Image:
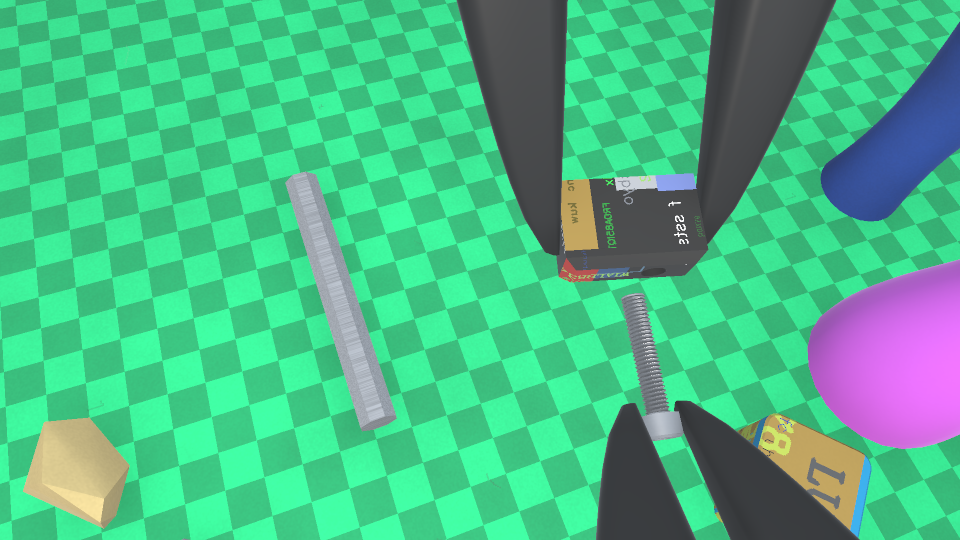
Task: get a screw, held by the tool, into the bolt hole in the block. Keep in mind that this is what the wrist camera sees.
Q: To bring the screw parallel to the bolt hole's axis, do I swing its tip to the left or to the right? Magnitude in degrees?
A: Right, 3 degrees
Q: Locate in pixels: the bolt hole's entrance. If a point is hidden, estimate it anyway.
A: (653, 272)
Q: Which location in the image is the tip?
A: (632, 296)
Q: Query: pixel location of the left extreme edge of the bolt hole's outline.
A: (640, 273)
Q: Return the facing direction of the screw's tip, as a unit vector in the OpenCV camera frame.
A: [-0.13, -0.93, 0.34]
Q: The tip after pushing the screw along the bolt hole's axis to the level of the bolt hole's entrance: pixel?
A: (629, 275)
